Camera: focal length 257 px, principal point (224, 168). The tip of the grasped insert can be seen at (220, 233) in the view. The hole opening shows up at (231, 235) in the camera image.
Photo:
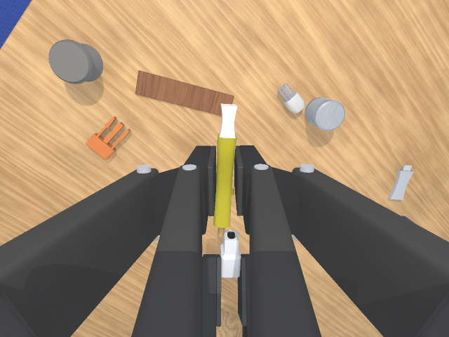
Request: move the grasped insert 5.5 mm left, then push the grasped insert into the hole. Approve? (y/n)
No. That move goes the wrong way. Move the grasped insert 5.5 mm right. Then slide it straight in.
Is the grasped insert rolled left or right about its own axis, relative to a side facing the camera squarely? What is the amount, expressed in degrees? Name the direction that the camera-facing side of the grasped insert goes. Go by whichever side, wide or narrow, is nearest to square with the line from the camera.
Can't tell exactly from this view: somewhere between 23.0° left and 13.0° right. I'd look again from closer, or from another side.
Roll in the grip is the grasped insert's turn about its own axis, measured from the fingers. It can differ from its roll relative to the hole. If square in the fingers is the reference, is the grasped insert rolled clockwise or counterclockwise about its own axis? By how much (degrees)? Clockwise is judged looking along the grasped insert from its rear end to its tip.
Hard to tell from this view: probably between 5.0° clockwise and 32.0° counterclockwise. I'd look again from closer, or from another side.
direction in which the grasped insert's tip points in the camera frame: [-0.06, 0.94, 0.32]
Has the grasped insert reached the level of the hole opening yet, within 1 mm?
yes
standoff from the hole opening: 0.2 mm
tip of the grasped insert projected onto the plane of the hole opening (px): (220, 234)
